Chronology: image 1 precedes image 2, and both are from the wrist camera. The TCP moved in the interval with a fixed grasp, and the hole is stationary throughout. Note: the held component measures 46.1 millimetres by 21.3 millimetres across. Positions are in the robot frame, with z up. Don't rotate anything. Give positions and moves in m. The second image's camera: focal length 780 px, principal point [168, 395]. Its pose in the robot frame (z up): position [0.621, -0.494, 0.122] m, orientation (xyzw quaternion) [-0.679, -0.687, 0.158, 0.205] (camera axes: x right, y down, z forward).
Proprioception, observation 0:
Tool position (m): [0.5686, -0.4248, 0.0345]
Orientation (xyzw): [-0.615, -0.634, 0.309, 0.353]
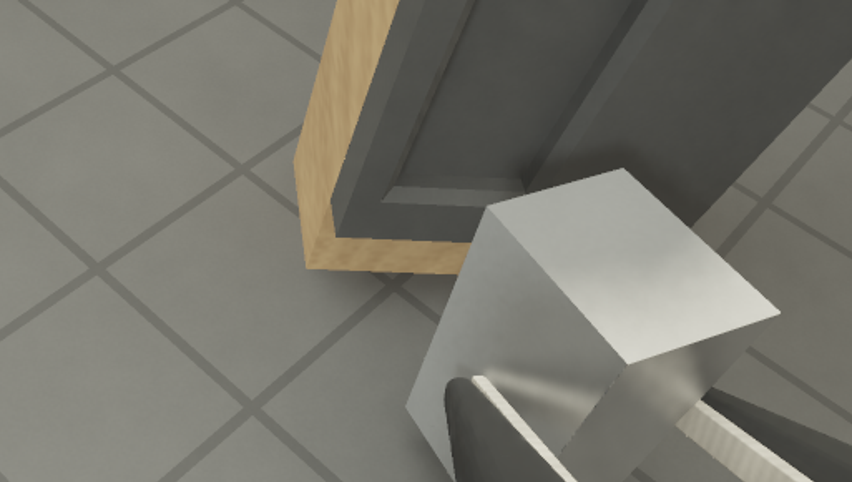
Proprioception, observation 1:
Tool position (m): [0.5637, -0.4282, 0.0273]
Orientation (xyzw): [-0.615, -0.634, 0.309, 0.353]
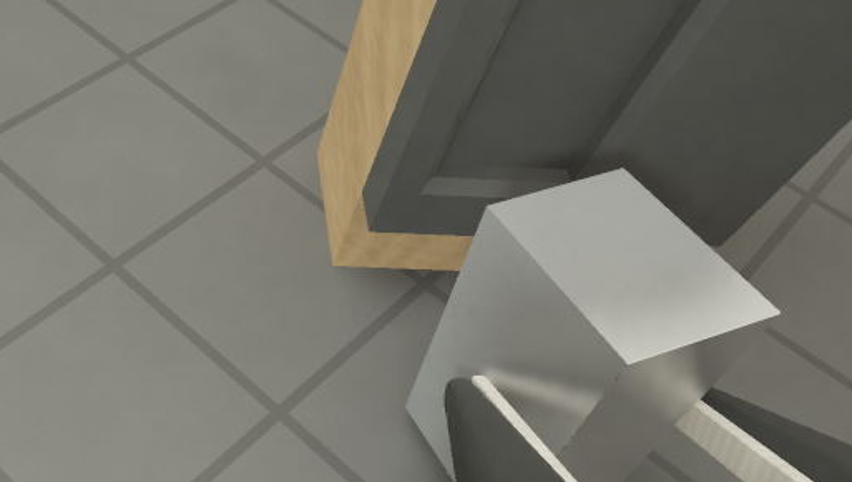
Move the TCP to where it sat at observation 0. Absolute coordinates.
[0.5686, -0.4248, 0.0345]
